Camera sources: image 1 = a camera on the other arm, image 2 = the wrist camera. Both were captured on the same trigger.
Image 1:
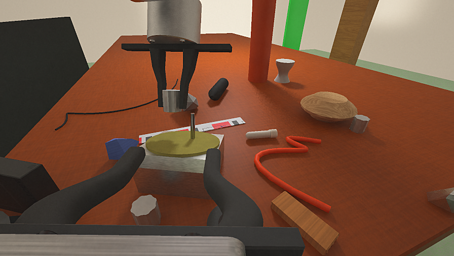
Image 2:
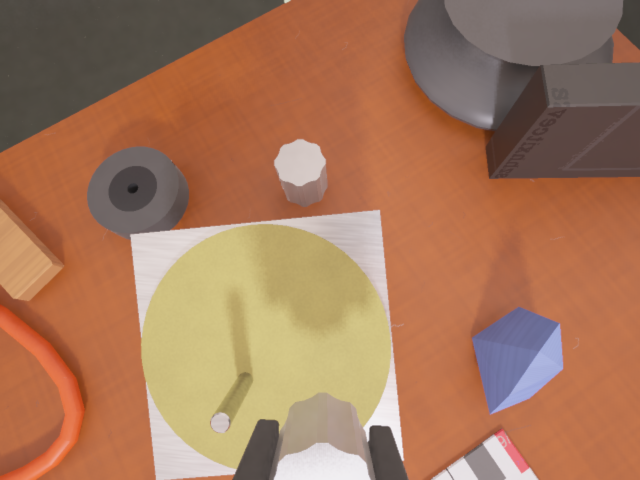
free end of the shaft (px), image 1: [192, 113]
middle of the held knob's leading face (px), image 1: [172, 111]
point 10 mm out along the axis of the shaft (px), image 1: [192, 104]
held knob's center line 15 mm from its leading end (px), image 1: [172, 97]
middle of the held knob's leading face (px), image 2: [322, 434]
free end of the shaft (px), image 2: [219, 423]
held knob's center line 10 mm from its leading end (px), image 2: [322, 457]
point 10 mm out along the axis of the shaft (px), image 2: [207, 445]
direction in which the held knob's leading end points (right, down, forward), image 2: [0.01, -0.02, 1.00]
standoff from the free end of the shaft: 0.3 mm
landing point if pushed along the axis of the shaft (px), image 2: [322, 433]
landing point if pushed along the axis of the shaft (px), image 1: [172, 111]
